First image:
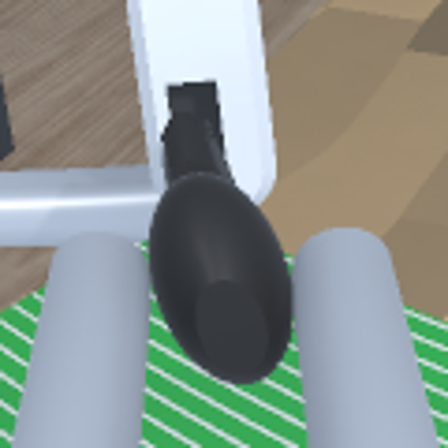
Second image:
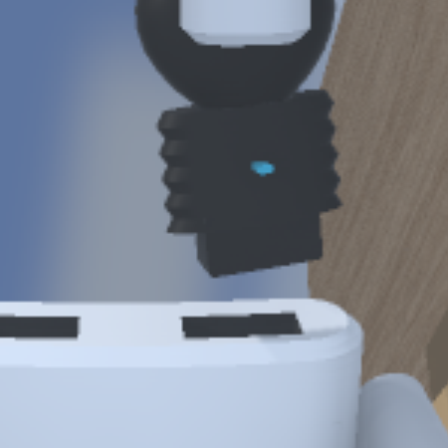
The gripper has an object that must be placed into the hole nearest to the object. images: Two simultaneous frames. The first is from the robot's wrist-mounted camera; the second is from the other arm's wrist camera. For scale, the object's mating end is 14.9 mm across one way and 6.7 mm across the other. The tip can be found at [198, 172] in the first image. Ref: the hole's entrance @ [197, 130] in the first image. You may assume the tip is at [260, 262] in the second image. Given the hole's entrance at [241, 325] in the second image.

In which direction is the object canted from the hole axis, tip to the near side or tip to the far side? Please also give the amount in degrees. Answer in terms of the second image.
4.5° to the near side
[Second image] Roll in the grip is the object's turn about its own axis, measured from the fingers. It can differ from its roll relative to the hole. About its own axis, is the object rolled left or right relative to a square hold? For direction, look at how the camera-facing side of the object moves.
Right
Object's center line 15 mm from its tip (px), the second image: [250, 152]
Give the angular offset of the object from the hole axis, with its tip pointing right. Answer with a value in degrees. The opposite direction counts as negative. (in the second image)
+6.0
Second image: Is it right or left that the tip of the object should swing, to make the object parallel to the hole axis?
Left
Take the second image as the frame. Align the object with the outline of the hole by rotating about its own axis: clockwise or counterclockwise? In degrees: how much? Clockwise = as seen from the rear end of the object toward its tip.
8.4° clockwise
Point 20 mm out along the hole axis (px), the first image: [196, 196]
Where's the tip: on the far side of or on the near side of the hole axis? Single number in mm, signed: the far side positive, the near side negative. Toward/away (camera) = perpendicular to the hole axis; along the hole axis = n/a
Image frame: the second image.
+0.3
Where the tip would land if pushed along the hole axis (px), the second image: [258, 324]
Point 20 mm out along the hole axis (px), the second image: [244, 184]
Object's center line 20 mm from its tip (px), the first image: [211, 231]
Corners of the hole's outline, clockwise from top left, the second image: [180, 316], [295, 312], [303, 333], [183, 338]
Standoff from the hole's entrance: 9.1 mm
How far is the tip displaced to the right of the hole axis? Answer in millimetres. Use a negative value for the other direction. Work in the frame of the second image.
+2.2
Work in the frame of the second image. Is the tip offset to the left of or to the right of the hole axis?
Right
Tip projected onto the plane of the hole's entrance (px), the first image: [199, 143]
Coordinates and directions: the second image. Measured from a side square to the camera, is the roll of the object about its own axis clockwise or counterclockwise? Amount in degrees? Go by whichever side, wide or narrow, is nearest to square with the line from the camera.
14.1° counterclockwise
